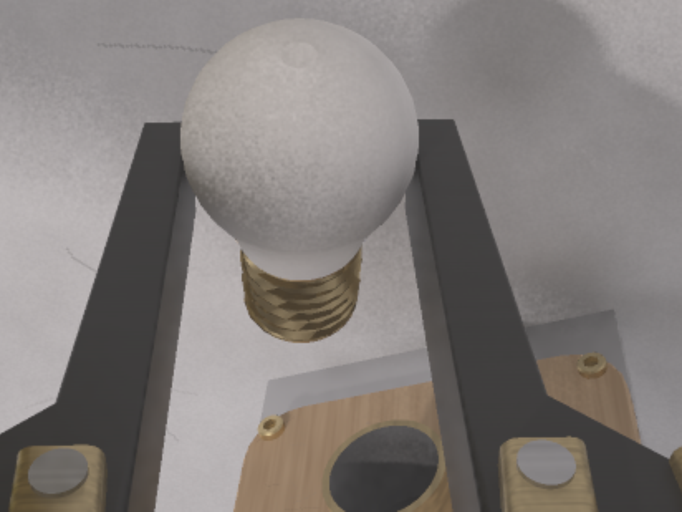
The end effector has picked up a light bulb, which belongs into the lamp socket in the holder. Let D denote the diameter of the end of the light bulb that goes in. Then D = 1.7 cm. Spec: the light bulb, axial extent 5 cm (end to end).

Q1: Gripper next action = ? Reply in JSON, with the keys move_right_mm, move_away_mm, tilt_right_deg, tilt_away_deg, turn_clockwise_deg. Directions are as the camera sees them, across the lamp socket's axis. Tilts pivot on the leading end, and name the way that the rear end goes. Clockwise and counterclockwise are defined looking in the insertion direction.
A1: {"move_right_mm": 0.2, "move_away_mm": -2.9, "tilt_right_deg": -13, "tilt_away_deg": 26, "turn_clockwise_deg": 0}
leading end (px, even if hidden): [301, 294]
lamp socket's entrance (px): [383, 469]
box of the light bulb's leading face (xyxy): [248, 251, 354, 341]
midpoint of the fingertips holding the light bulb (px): [300, 167]
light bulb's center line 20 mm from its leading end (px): [300, 213]
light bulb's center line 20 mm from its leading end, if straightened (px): [251, 184]
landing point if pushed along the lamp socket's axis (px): [376, 458]
